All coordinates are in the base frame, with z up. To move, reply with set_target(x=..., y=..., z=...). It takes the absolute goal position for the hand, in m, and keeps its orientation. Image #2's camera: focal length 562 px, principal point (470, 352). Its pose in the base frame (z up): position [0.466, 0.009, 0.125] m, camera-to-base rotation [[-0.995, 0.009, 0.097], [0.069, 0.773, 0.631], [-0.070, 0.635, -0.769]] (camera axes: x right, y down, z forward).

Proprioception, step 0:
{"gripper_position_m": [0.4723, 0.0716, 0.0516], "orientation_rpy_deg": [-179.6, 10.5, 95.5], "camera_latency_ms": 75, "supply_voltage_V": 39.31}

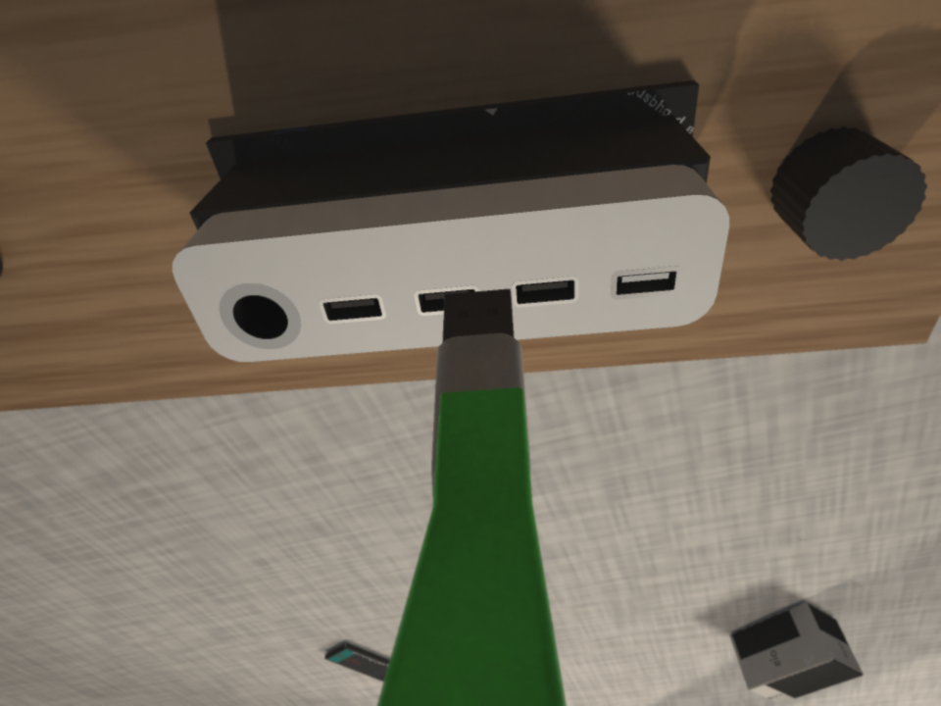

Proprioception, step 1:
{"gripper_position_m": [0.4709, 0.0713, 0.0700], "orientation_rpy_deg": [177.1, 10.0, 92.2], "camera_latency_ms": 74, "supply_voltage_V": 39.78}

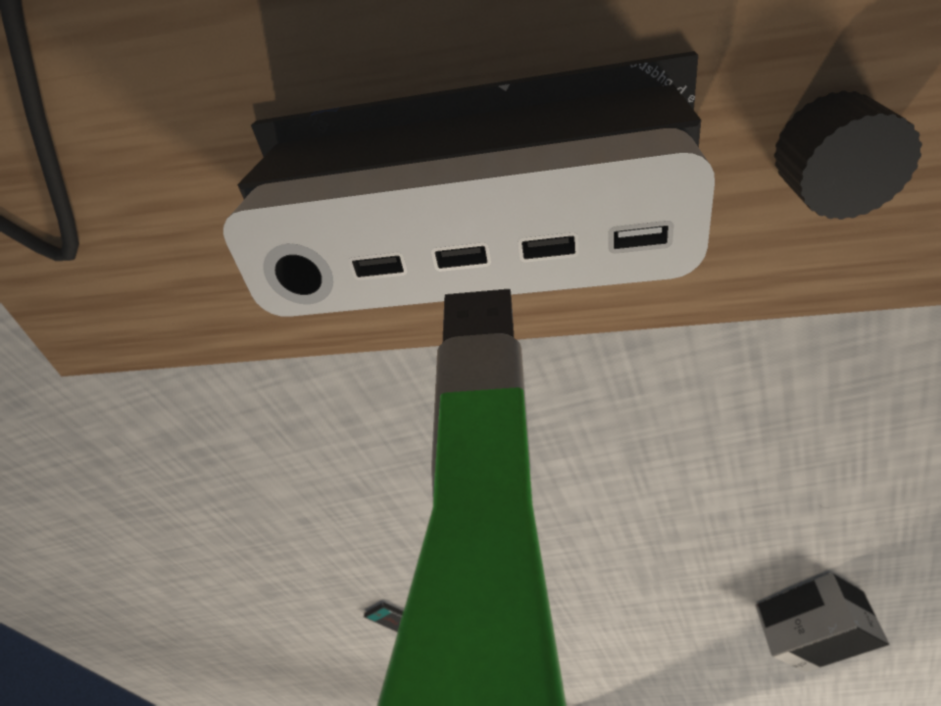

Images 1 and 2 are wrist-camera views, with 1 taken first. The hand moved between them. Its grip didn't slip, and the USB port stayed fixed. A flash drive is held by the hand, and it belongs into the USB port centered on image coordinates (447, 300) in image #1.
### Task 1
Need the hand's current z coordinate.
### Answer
0.0700
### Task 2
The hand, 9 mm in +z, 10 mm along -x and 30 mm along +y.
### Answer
set_target(x=0.4609, y=0.1013, z=0.0790)
